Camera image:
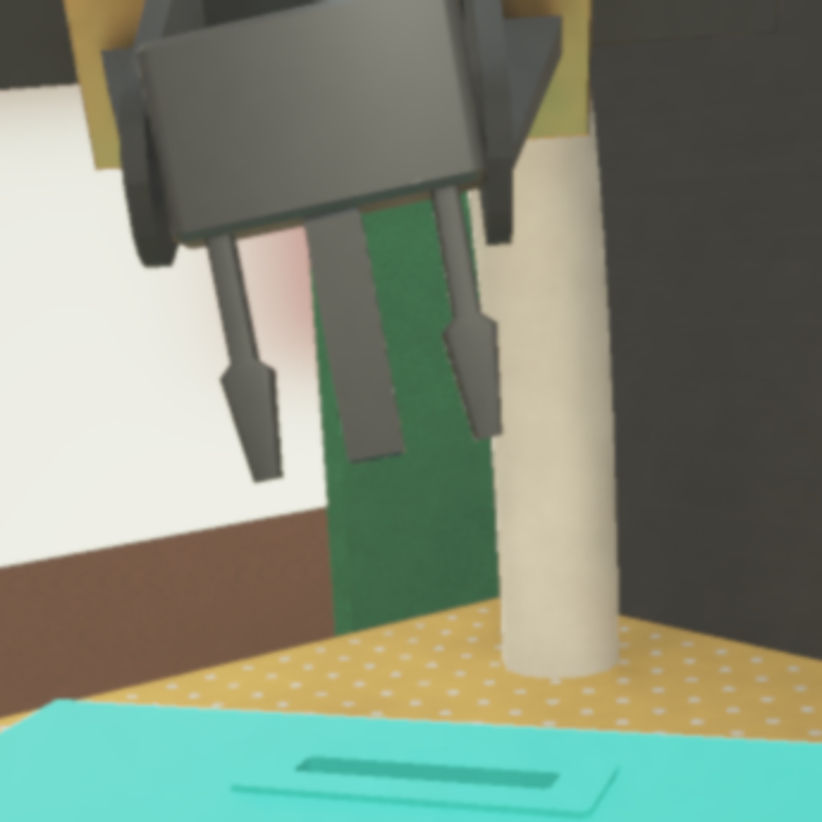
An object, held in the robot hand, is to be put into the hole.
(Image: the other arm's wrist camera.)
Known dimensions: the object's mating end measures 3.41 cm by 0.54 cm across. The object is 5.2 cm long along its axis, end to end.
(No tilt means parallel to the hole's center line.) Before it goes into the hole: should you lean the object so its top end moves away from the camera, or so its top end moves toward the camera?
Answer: toward
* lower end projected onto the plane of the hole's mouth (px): [396, 769]
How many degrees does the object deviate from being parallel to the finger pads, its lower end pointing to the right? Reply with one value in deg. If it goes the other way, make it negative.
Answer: 7.7
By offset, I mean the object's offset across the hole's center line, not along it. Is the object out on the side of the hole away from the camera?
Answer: Yes
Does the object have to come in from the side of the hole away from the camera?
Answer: Yes
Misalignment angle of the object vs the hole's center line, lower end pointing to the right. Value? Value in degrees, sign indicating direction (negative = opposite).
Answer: 7.5
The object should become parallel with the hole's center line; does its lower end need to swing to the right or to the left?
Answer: left
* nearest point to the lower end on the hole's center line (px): [407, 459]
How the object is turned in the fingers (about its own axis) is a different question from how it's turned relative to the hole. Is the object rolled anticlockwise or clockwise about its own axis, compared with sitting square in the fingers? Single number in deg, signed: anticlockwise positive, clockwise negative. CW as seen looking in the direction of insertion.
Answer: -0.6
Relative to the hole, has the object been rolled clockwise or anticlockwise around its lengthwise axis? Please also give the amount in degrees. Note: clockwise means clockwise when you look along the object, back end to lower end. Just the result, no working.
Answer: anticlockwise, 18.8°
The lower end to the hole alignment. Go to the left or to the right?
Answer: right
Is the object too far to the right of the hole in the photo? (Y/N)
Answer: N
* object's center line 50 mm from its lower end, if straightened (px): [351, 12]
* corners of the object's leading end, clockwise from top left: [252, 484], [503, 434], [501, 435], [258, 483]
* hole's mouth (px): [424, 772]
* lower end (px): [377, 459]
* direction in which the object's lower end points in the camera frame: [0.19, 0.97, 0.15]
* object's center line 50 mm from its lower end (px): [297, 34]
